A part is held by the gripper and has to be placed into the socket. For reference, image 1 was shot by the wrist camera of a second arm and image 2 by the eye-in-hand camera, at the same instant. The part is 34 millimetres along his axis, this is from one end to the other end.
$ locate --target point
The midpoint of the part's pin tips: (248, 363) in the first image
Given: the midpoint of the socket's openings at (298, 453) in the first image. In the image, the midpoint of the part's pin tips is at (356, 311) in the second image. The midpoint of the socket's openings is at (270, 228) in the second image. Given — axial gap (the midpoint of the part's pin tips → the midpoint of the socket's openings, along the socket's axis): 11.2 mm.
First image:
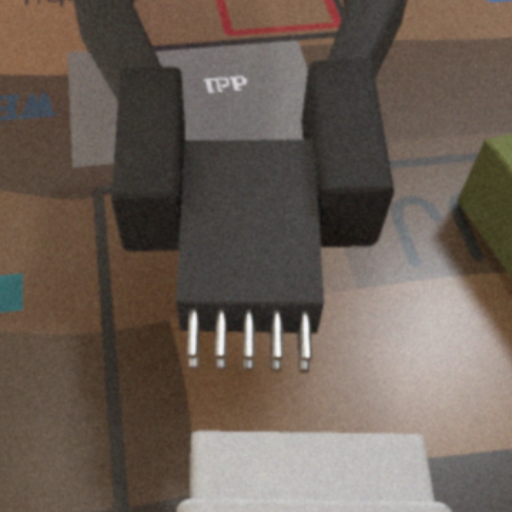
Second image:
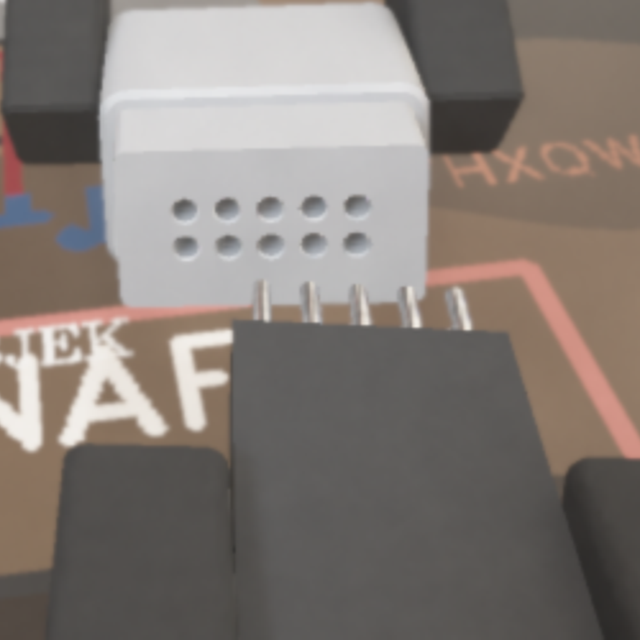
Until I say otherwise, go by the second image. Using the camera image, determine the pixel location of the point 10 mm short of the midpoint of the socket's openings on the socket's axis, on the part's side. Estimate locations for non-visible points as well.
(280, 303)
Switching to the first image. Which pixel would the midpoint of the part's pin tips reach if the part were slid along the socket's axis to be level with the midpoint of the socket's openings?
(252, 452)
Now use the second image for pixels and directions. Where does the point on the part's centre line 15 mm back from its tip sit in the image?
(378, 463)
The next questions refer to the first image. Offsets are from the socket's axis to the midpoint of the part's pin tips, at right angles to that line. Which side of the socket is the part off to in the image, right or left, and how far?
Left, 5 mm
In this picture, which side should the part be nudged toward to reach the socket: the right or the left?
It should be nudged toward the right.
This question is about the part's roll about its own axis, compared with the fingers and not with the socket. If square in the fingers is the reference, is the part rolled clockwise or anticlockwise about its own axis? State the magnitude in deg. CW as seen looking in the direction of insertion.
0°
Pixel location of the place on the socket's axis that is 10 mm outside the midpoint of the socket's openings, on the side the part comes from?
(292, 373)
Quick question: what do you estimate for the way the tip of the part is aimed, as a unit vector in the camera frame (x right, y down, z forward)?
[-0.06, 0.84, -0.53]
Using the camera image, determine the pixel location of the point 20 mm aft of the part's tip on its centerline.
(248, 232)
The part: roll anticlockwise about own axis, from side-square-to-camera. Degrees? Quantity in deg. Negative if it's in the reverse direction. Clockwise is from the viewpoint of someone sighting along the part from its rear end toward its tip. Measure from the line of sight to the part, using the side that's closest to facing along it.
2
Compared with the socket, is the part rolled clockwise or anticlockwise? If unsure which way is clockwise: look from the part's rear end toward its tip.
Clockwise
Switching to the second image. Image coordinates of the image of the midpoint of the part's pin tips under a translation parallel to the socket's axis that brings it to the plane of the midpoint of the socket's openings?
(337, 226)
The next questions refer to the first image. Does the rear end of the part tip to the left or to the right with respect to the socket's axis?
Right
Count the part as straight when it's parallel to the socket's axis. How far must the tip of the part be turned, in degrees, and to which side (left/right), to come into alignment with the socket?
2 degrees, right
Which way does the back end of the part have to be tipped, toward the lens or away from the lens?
Toward the lens
